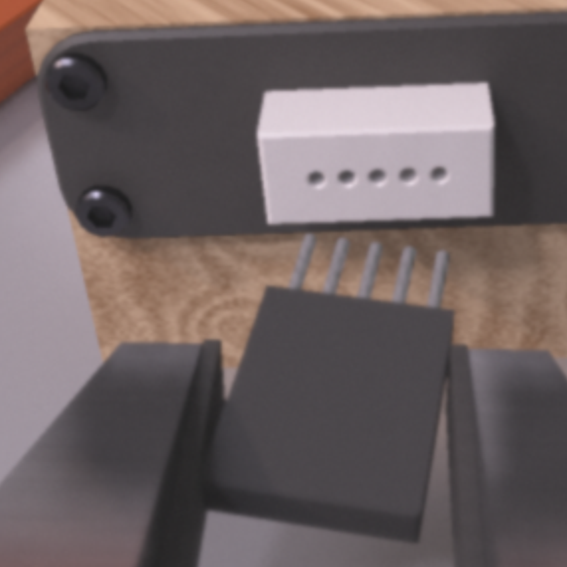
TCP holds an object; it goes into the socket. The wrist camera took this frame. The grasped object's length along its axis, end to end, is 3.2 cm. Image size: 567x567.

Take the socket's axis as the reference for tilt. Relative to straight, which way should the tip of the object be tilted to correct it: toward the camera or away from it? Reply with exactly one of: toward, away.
away
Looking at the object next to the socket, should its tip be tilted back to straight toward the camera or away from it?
Its tip should be tilted back away from the camera.
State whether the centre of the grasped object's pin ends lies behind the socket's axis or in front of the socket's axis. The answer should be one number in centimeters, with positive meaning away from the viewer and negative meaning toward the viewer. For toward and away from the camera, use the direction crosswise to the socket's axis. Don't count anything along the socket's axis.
0.0
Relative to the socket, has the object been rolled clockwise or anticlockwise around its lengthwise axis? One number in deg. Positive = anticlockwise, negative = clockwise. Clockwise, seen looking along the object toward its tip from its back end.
-4
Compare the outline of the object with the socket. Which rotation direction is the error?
Clockwise
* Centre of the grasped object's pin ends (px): (376, 247)
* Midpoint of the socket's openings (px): (377, 177)
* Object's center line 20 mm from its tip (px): (338, 397)
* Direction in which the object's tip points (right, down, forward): [0.17, -0.64, 0.75]
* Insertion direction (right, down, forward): [0.01, -0.54, 0.84]
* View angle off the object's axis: 45°
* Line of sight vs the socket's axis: 32°
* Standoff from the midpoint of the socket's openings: 1.4 cm
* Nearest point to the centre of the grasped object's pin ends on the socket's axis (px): (376, 249)
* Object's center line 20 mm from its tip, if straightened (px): (374, 378)
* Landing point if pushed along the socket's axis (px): (377, 175)
